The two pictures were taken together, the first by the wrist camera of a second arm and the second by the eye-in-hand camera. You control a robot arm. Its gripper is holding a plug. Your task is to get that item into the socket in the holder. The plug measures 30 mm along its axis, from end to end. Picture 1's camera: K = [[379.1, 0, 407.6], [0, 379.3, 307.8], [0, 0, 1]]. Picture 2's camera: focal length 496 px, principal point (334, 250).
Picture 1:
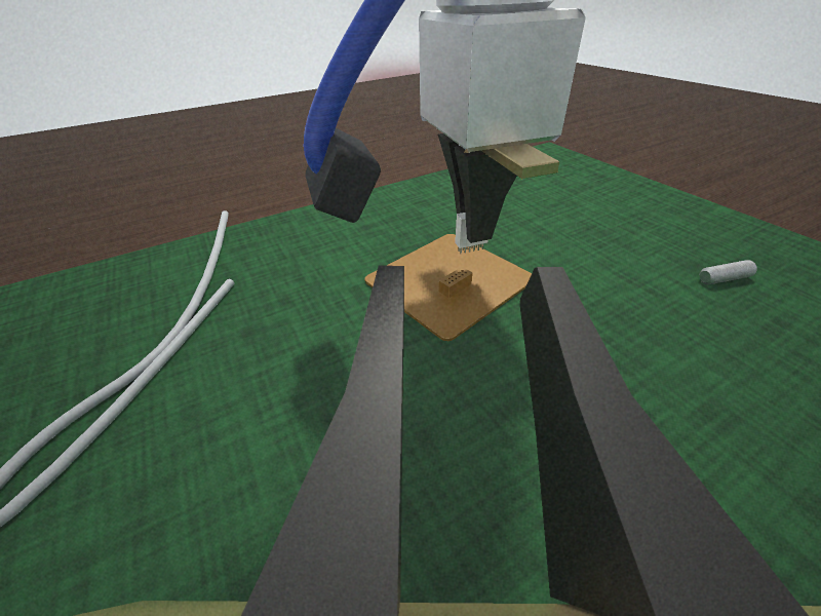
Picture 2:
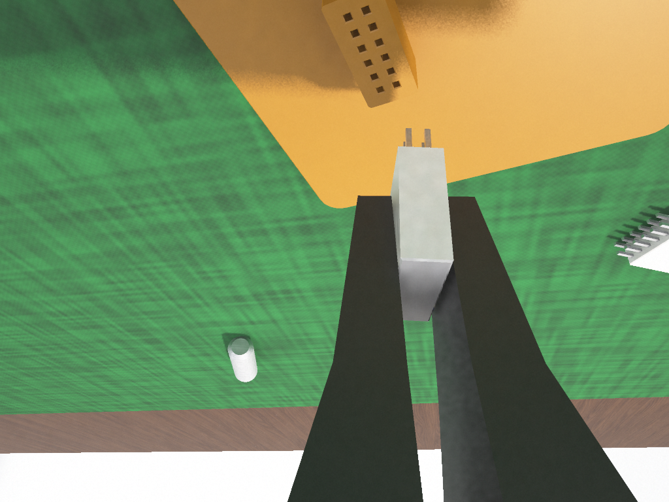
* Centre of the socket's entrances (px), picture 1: (455, 276)
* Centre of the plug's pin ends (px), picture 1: (470, 250)
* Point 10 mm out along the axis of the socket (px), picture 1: (456, 265)
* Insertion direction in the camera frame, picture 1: [0.04, 0.75, 0.66]
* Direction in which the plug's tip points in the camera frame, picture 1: [0.03, 0.73, 0.68]
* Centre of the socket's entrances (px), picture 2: (373, 53)
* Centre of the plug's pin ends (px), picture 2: (411, 162)
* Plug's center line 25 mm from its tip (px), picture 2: (415, 270)
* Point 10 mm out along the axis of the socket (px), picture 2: (374, 88)
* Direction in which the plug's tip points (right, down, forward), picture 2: [0.05, -0.84, 0.53]
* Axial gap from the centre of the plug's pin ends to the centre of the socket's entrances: 14.7 mm
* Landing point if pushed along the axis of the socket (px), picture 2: (407, 111)
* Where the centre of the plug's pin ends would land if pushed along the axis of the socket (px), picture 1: (469, 266)
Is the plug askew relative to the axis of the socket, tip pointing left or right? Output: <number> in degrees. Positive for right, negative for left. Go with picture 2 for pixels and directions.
1.3
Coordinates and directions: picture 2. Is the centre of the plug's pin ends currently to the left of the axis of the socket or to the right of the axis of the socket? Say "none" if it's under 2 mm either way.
Right
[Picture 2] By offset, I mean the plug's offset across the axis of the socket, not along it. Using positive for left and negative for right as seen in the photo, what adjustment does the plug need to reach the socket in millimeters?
+6.3 mm
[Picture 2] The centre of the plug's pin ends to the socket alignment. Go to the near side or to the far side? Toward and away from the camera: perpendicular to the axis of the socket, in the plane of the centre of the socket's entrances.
Near side
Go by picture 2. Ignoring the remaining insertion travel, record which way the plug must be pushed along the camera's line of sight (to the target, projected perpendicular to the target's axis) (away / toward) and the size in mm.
Toward, 15.3 mm
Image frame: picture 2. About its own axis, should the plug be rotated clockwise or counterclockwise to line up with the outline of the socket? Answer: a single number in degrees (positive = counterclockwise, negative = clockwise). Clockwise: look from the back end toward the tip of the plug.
24.1
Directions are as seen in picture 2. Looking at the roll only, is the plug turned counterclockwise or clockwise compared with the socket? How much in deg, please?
Clockwise, 24.1°
